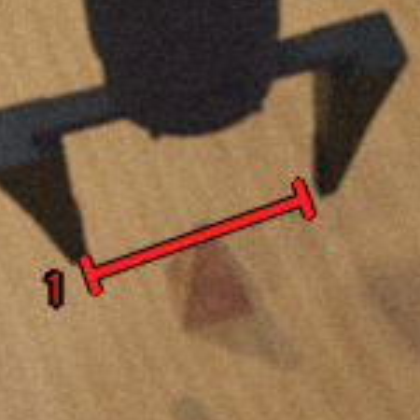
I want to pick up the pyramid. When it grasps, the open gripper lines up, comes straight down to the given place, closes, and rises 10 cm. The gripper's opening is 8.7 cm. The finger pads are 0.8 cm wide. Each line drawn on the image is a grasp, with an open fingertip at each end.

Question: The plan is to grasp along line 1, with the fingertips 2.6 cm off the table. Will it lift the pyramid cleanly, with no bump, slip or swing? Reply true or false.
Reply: true
